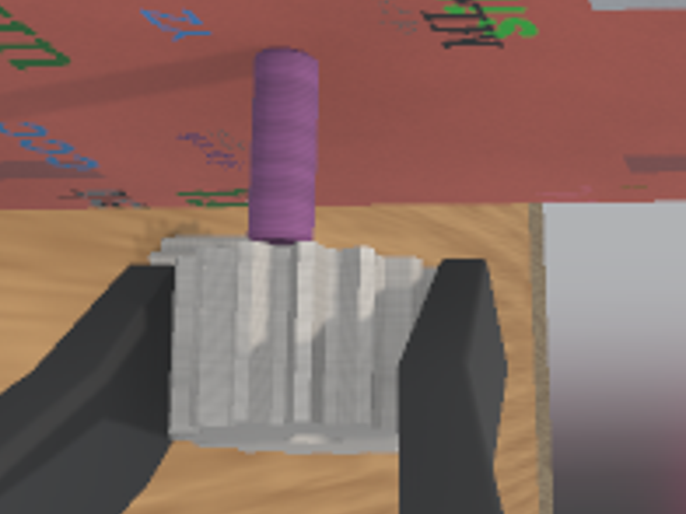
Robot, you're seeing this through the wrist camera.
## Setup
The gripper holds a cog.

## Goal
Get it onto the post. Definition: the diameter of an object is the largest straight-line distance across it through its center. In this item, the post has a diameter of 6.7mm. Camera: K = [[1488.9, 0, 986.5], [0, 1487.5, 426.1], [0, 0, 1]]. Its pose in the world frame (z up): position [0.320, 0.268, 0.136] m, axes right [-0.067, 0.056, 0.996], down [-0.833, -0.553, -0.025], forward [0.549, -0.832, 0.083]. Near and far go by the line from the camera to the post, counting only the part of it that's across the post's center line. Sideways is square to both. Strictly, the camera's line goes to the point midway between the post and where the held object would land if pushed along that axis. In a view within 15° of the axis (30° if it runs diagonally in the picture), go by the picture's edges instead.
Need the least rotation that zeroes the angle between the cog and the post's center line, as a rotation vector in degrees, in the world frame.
[0, 0, -1]
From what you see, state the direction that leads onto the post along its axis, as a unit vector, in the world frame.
[0.91, 0.42, 0.00]
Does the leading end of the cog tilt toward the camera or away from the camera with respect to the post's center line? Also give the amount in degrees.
1° toward
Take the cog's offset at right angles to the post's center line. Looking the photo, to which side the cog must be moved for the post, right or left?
Left
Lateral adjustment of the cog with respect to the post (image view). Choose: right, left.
Left
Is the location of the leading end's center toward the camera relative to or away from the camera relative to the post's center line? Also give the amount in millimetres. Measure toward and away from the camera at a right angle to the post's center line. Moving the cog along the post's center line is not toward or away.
10.4 mm away
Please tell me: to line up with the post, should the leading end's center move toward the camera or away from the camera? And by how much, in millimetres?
10.4 mm toward
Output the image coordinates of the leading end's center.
[318, 273]
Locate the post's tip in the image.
[280, 244]
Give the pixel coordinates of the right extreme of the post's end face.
[307, 246]
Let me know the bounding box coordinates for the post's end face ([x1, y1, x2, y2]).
[253, 237, 307, 251]
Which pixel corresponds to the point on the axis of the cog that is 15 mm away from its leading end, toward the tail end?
[314, 397]
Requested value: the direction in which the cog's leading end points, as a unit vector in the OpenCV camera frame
[-0.03, -0.99, 0.14]
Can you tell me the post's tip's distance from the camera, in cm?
18.6 cm
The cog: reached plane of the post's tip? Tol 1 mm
yes
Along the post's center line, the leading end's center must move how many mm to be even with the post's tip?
0.4 mm
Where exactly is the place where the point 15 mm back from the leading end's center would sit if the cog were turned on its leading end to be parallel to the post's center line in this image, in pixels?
[314, 396]
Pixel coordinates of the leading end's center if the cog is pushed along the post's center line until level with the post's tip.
[318, 270]
